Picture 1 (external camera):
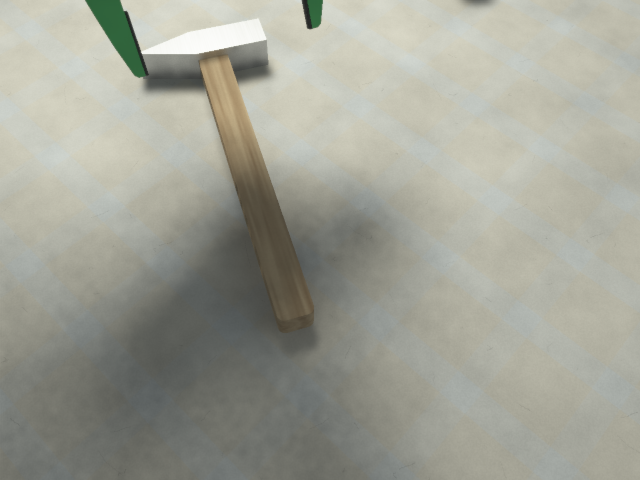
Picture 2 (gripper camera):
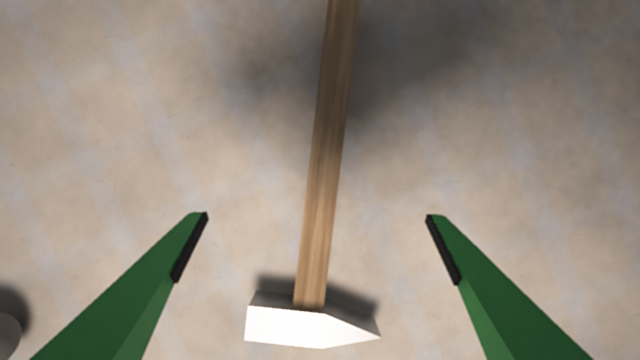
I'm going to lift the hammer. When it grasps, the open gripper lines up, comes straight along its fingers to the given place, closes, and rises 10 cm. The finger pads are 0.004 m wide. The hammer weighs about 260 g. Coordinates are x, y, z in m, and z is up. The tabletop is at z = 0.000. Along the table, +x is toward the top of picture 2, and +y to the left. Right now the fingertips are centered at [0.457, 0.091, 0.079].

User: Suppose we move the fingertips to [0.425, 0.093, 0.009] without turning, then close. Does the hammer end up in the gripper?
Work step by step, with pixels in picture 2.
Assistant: Open fingertips: [249, 244] and [379, 245]
Their height above the table: 0.009 m
Way in: clear.
The fingers overlap it by 0.009 m from their tips.
Width at the pads: 0.019 m
Once gripped, the pads press on it about 5° from head-on.
Weight: about 260 g
Center of mass: [305, 298]
The pads can hold that.
Answer: Yes.
